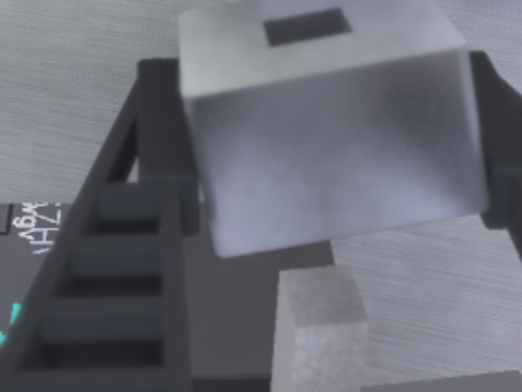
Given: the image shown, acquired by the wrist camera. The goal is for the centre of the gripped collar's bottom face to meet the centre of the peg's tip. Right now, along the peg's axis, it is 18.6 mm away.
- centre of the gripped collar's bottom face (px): (332, 174)
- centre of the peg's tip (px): (323, 295)
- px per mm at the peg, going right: 7.7
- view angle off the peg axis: 42 deg
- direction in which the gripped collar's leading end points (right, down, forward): [0.20, 0.95, 0.23]
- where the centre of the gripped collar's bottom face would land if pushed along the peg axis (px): (321, 277)
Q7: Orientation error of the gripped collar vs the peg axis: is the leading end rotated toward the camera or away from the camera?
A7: toward
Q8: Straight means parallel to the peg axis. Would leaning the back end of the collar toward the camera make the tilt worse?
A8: No
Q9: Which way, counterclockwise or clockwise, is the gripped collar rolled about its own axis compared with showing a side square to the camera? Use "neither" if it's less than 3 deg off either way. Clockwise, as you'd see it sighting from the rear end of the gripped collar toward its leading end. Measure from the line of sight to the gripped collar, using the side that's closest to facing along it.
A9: counterclockwise
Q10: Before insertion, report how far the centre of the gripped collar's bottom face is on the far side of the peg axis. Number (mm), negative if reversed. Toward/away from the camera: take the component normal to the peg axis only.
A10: 2.9
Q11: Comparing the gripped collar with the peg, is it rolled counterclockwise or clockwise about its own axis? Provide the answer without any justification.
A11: clockwise
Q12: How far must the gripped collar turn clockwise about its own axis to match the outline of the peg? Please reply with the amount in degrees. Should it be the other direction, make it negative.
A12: -6
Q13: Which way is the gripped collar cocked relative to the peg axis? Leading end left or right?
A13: right
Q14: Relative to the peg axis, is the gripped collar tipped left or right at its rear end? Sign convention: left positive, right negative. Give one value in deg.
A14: 15
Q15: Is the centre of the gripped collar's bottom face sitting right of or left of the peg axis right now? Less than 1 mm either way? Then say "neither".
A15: neither
